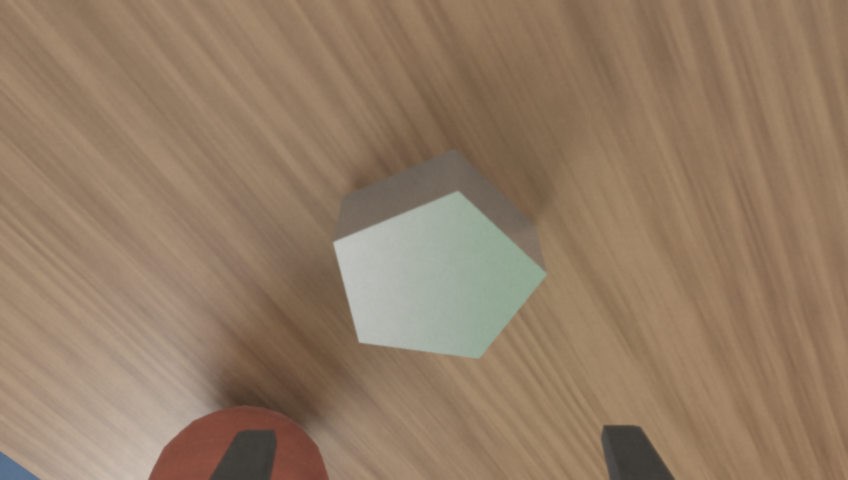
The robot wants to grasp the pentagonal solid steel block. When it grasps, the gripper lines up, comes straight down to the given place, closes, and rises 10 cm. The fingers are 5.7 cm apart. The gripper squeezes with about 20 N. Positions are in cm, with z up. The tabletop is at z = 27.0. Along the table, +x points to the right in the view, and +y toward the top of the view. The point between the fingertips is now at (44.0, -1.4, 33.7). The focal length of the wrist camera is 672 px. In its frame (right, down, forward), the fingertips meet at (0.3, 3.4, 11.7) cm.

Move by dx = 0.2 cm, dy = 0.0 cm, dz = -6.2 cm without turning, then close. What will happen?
It's held firmly, and lifts cleanly.

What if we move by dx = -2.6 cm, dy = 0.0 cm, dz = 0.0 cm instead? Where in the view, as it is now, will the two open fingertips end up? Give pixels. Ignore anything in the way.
(130, 435) and (454, 431)

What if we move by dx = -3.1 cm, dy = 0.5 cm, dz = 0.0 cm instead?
(93, 415) and (425, 411)
